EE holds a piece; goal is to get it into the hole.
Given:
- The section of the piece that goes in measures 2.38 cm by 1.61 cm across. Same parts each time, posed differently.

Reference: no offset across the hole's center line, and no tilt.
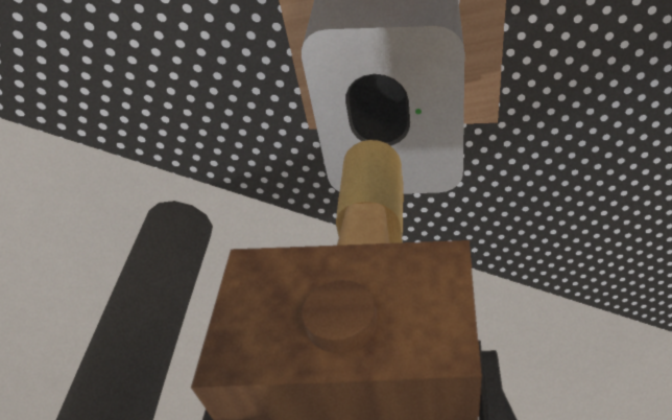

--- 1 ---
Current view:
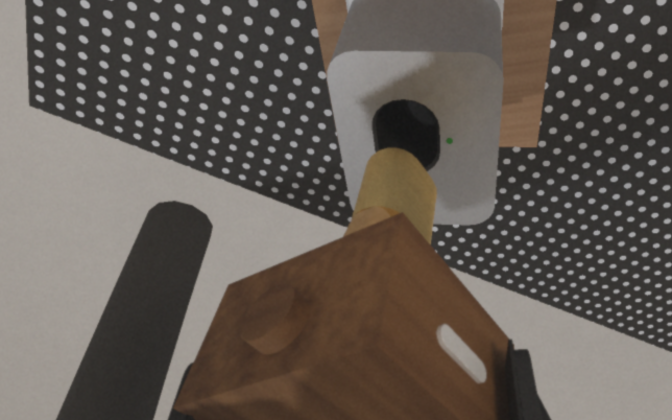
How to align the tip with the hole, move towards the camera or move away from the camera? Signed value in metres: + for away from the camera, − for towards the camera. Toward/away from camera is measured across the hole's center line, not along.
-0.005

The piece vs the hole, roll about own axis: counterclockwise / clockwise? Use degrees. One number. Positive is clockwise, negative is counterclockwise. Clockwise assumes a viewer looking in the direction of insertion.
-30

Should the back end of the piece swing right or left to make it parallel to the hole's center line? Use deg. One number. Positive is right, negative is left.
2

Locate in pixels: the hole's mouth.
(406, 139)

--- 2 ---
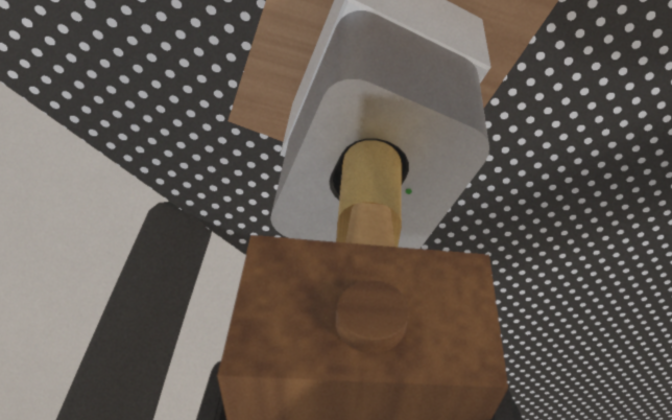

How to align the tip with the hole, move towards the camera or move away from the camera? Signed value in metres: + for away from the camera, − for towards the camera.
0.002

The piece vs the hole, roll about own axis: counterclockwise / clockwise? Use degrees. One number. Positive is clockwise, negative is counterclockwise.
-18

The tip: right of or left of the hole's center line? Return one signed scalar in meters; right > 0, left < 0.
0.001

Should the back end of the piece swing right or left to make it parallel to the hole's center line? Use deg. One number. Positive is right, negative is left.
-1

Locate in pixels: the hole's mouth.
(368, 176)
